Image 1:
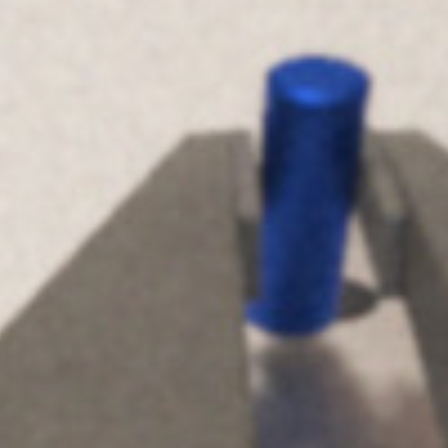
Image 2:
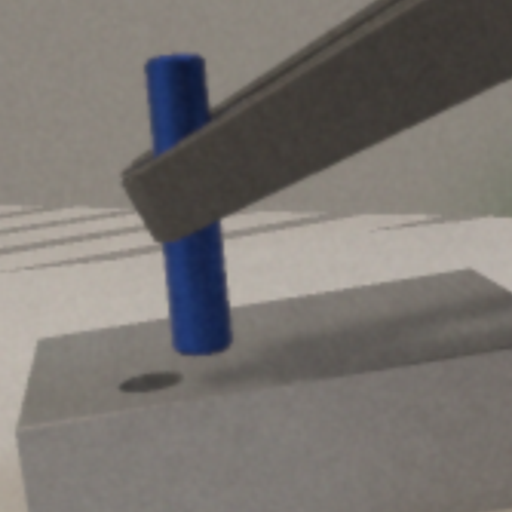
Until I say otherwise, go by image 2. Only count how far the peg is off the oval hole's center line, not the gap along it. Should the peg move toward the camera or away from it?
away
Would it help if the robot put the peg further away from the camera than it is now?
Yes
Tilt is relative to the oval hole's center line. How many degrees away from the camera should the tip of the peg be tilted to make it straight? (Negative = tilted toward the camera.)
3°
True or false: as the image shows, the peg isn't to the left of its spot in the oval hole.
True
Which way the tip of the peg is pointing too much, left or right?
It points too much to the left.
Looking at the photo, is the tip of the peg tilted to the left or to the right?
To the left.
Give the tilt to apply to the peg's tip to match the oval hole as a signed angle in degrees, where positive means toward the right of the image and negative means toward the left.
+3°
